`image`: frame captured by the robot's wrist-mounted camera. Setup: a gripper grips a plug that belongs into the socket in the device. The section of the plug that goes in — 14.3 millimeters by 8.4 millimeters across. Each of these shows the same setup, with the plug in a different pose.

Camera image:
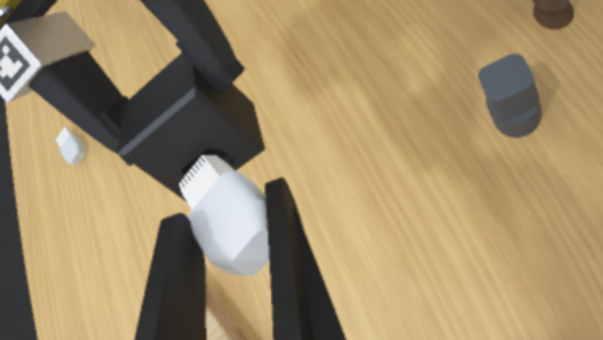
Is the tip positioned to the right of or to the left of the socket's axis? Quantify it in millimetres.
1 mm left
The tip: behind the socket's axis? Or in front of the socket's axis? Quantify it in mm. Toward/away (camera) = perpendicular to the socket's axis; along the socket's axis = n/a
1 mm in front
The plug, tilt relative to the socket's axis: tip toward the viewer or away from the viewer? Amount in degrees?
12.6 degrees away
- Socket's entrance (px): (205,167)
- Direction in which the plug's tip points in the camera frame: [-0.32, -0.52, 0.80]

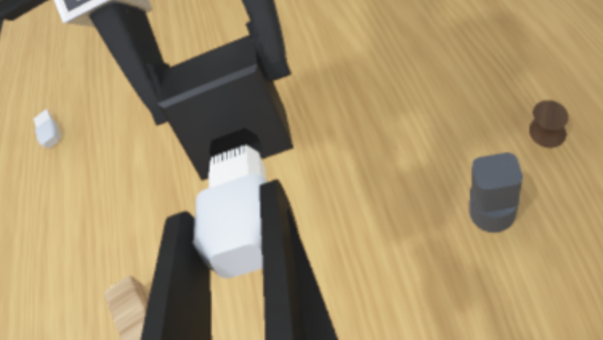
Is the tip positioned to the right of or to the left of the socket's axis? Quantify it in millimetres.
0 mm
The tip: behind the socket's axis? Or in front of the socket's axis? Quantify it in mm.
0 mm
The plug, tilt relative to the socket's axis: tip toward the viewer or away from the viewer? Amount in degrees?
0.0 degrees
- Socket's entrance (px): (234,146)
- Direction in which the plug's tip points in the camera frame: [0.03, -0.66, 0.75]
